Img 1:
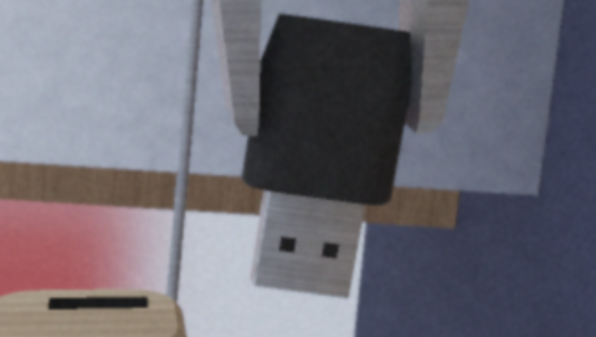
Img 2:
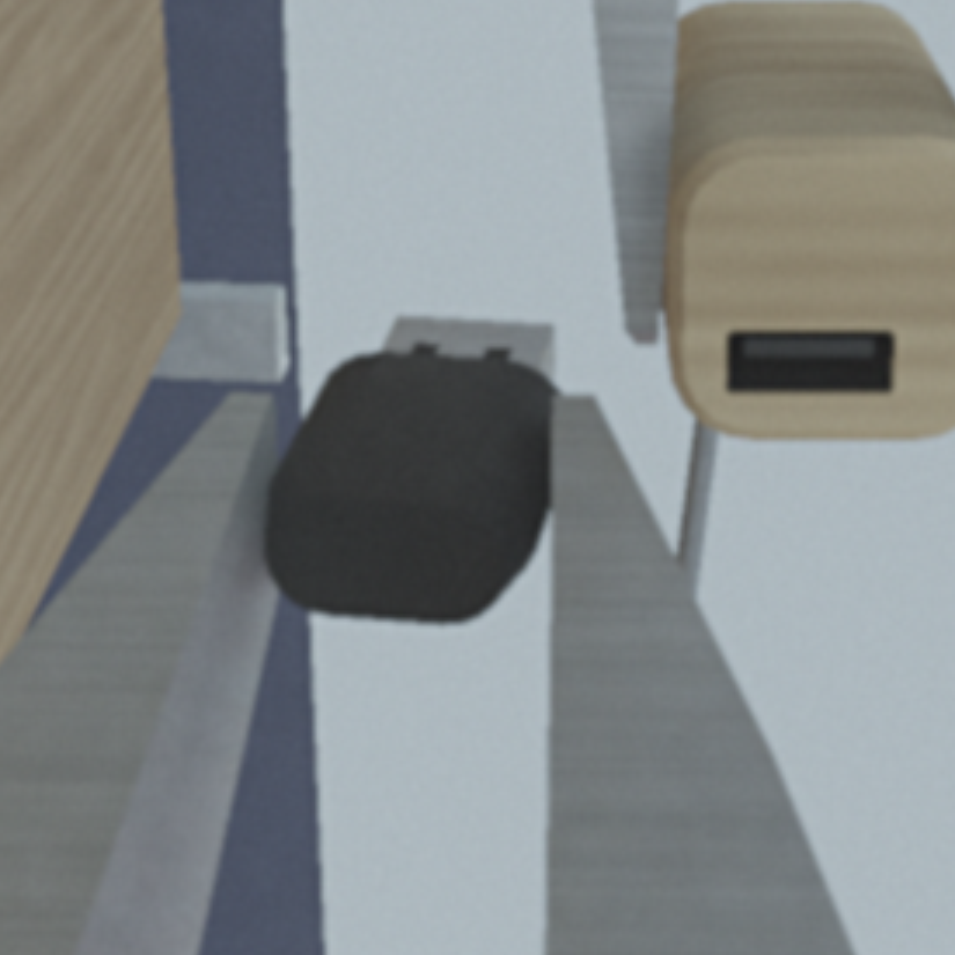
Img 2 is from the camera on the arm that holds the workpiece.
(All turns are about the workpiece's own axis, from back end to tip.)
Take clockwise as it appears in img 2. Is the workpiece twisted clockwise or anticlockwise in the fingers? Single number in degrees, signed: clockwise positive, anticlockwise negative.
-0.5
